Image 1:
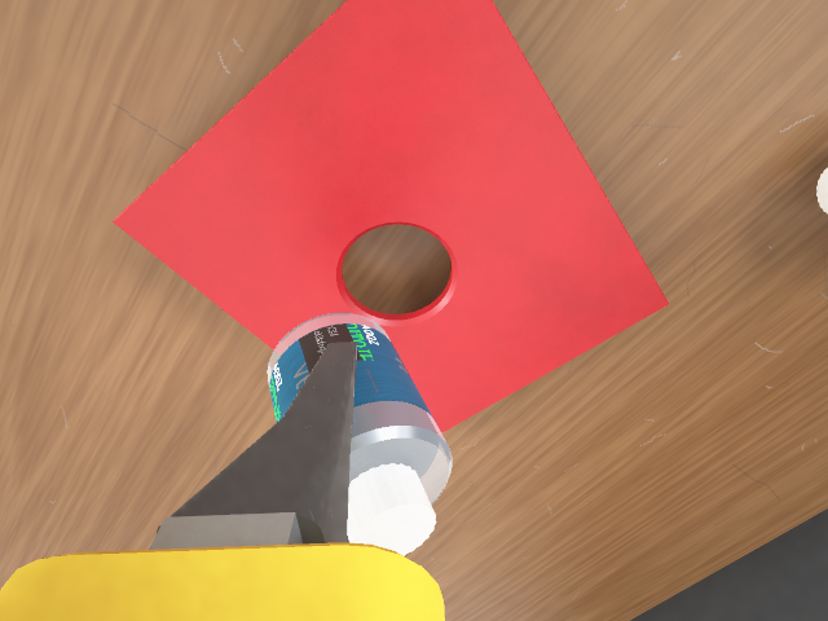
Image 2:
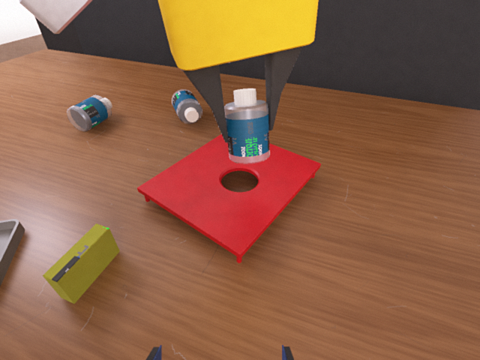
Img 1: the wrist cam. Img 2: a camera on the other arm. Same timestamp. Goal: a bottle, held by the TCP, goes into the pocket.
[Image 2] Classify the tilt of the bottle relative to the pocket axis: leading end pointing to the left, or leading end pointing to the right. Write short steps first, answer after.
Leading end at (249,157)
50 mm back along its center line: (245,108)
If it were straight, that would be at (251,112)
The difference has a component of 5.2 px to the left
At about 1.07 px/mm, that's 5.2 / 1.07 = 4.9 mm
Its back end leans asin(4.9 / 50) = 6° that way, so its leading end points to the right
Answer: Right

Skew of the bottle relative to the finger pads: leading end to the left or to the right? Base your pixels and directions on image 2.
Left

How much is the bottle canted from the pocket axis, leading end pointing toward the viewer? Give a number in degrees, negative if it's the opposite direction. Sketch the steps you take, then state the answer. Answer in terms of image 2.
If it were straight, the bottle would be seen about 54° from end-on
It's seen about 70° from end-on
Its back end leans 70 - 54 = 16° away from the viewer, so its leading end points toward the viewer
Answer: 16

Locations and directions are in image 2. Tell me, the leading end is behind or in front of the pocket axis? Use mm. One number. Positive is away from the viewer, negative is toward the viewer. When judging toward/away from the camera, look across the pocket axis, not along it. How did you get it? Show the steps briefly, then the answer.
Image 2: leading end at (249,157), pocket at (239,178)
Image 1: leading end at (331,362), pocket at (397,277)
Let g be the gap along the axis, d the offset away from image 2's camera, and s the offset to the right in image 2
s ≈ 10.5 mm
In image 2 it looks 21.5 mm out along the axis: 0.77 g + 0.64 d - 0.01 s = 21.5
In image 1 it looks -24.0 mm across the axis (right is positive): 0.95 d - 0.33 s = -24.0
Solving: g = 46.0 mm, d = -21.6 mm
Answer: -21.6
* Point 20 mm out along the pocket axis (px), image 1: (399,305)
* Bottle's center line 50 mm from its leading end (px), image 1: (374,479)
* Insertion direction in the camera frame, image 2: [-0.01, 0.76, 0.64]
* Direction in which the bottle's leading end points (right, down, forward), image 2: [0.08, 0.91, 0.41]
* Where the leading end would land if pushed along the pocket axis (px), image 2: (248,190)
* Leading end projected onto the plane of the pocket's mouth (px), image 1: (339,287)

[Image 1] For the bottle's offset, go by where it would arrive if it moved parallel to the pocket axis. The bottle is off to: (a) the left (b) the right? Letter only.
a

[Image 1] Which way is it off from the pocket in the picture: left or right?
Left

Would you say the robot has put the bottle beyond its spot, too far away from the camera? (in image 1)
Yes

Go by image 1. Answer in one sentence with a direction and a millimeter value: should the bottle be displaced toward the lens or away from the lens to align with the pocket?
It should be displaced 5.4 mm toward the lens.
